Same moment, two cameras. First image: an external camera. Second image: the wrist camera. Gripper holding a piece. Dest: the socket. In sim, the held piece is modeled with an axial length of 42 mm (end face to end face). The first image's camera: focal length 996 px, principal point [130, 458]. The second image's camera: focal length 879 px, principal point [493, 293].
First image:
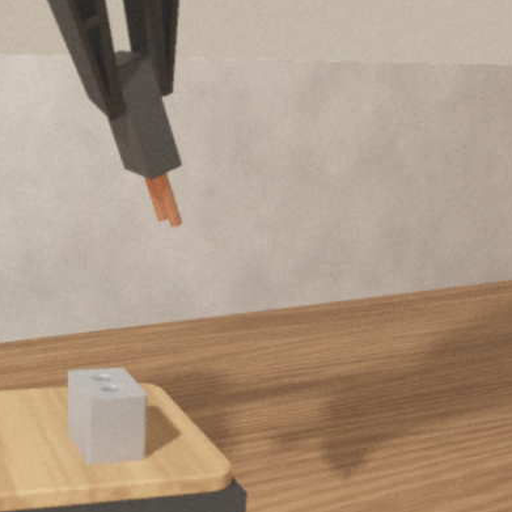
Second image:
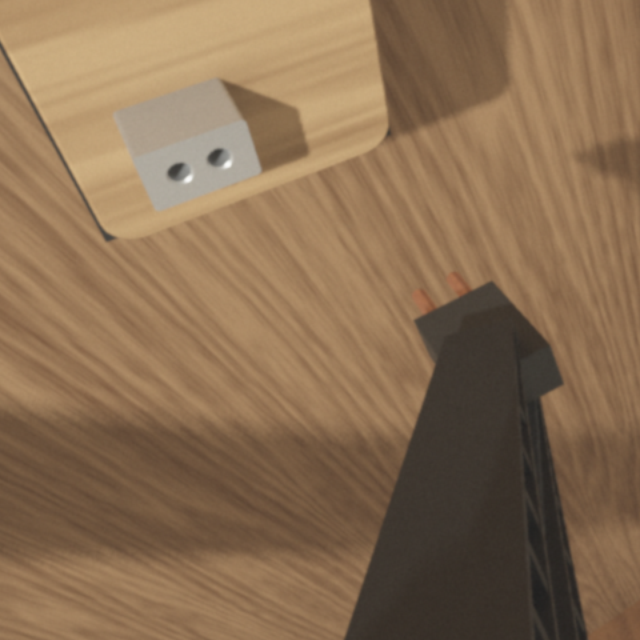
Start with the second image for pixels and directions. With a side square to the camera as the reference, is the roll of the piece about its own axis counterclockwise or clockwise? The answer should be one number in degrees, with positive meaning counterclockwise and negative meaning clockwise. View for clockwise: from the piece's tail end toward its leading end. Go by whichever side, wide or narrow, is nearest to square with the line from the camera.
-12

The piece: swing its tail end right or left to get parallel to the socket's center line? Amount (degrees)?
0°

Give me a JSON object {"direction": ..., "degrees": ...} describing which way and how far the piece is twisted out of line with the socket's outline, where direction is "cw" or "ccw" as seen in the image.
{"direction": "ccw", "degrees": 7}

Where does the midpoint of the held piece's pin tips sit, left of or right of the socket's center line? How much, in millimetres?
right, 28.0 mm

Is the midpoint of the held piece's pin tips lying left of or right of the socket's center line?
right

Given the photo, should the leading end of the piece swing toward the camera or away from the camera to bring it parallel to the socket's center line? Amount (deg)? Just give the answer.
toward, 22°

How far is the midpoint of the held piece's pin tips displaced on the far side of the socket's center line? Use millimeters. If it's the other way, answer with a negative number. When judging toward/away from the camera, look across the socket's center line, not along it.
31.1

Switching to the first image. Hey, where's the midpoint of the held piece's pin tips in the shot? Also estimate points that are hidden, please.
[170, 221]

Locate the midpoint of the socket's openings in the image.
[106, 382]

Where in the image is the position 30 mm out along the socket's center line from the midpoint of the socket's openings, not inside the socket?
[108, 255]

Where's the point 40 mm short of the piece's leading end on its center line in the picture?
[120, 67]

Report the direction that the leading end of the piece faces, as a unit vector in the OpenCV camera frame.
[0.31, 0.79, 0.52]

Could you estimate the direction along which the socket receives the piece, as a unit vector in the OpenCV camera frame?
[-0.02, 0.92, 0.38]

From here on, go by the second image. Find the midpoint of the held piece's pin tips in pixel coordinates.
[436, 287]

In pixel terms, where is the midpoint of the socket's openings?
[200, 166]

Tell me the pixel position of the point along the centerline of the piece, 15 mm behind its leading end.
[460, 318]

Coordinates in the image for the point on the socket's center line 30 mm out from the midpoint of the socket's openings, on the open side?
[250, 265]

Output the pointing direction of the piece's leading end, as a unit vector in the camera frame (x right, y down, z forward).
[-0.36, -0.41, 0.84]

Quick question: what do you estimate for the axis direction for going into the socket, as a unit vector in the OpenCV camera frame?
[-0.49, -0.66, 0.57]

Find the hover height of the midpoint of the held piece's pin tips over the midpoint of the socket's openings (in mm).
31.5 mm

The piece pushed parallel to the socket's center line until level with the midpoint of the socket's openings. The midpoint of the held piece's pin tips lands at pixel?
[374, 196]

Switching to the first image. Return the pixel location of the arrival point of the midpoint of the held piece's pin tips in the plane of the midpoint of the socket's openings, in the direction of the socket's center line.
[165, 339]

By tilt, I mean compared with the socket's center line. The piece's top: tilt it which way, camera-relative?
Away from the camera.

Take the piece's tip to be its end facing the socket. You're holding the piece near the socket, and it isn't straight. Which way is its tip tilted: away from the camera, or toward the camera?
away
